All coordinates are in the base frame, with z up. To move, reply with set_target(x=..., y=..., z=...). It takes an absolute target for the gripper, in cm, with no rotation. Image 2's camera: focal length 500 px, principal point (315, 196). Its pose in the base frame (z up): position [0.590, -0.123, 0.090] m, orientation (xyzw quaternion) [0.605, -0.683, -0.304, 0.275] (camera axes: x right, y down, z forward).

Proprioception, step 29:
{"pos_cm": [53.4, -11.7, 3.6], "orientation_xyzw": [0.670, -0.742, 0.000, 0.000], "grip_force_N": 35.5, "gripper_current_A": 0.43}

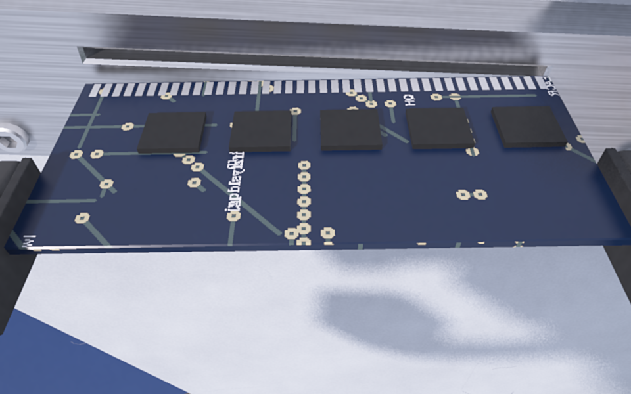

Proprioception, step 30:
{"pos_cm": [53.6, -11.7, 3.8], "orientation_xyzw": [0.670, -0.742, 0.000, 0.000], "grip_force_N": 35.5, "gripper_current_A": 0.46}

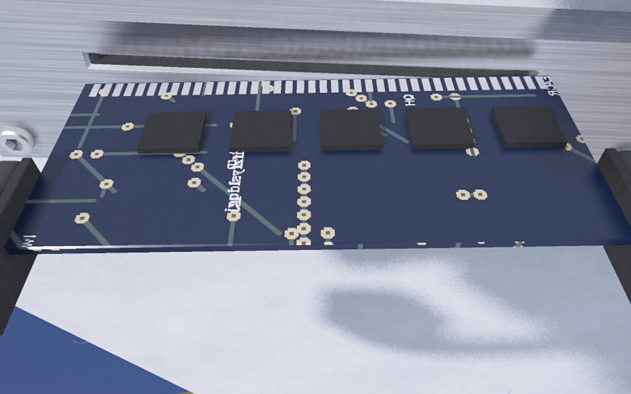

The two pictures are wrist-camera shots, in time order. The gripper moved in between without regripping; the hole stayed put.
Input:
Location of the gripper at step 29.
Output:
[53.4, -11.7, 3.6]
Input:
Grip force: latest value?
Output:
35.5 N
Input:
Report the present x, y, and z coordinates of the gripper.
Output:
[53.6, -11.7, 3.8]
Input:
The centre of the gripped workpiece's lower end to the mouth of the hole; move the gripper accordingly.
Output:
set_target(x=53.6, y=-11.7, z=3.4)
